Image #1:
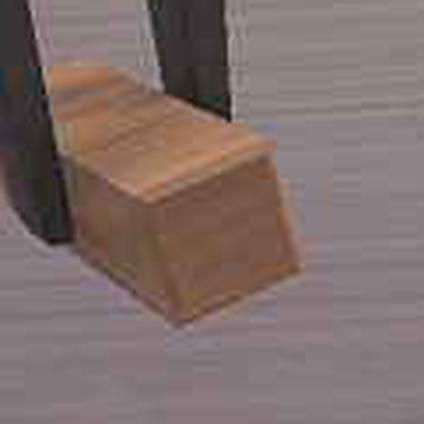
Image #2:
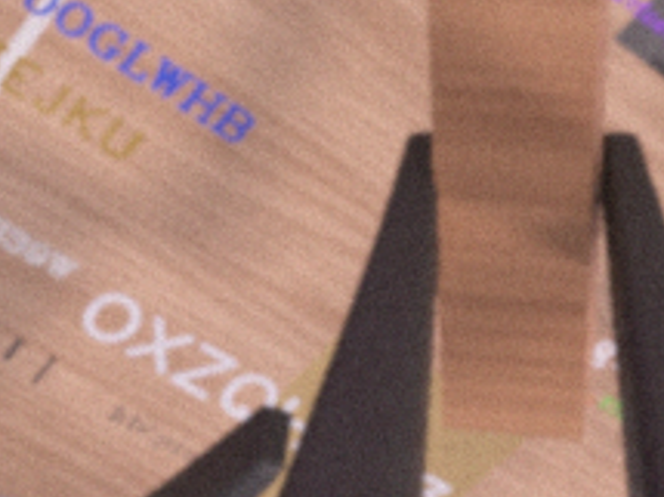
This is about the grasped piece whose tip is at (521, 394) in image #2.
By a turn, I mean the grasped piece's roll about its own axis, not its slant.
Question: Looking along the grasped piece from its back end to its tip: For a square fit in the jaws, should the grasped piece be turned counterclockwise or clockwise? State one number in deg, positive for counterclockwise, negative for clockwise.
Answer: 8
